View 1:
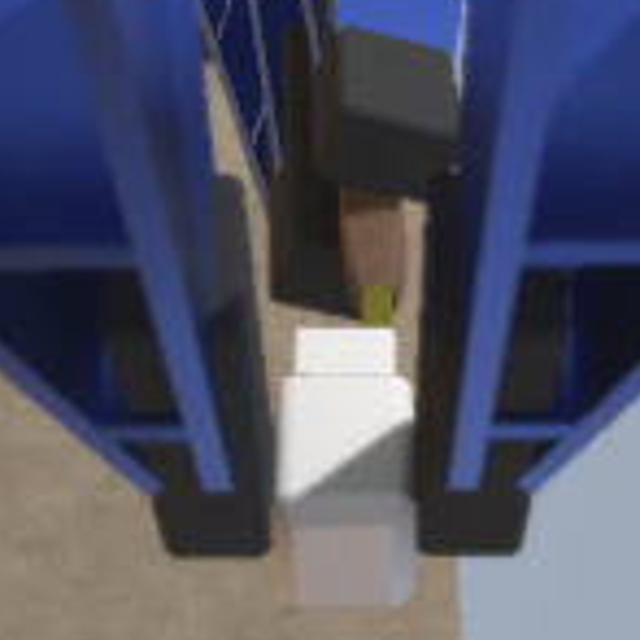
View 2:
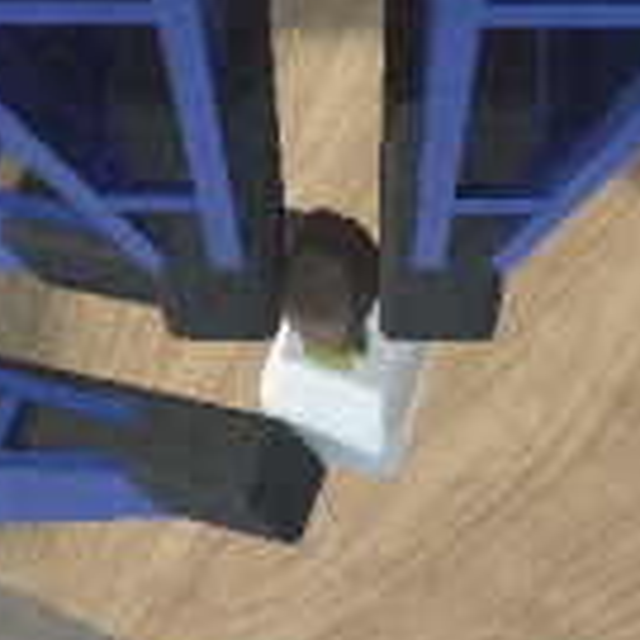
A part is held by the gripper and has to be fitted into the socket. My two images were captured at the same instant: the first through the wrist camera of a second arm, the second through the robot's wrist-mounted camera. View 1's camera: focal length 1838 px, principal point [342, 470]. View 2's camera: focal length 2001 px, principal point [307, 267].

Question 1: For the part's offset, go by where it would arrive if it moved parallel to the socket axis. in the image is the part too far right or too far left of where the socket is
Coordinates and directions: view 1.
too far right
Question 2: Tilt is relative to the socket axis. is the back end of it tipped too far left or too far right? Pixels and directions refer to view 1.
left
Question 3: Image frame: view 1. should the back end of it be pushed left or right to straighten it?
right
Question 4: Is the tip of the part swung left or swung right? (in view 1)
It's swung right.
